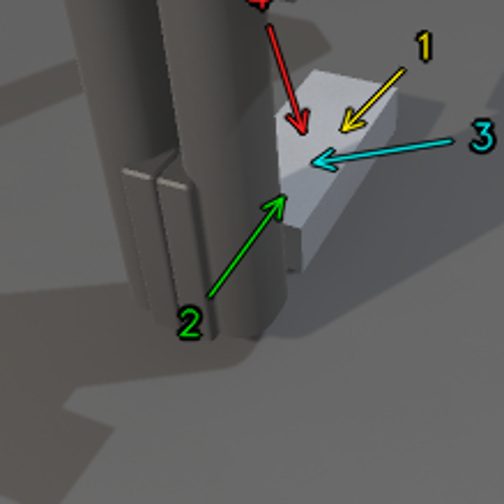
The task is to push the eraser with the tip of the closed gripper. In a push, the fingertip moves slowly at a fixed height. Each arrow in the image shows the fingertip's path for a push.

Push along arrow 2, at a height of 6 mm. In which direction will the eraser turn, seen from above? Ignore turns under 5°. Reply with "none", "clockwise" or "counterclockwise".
none
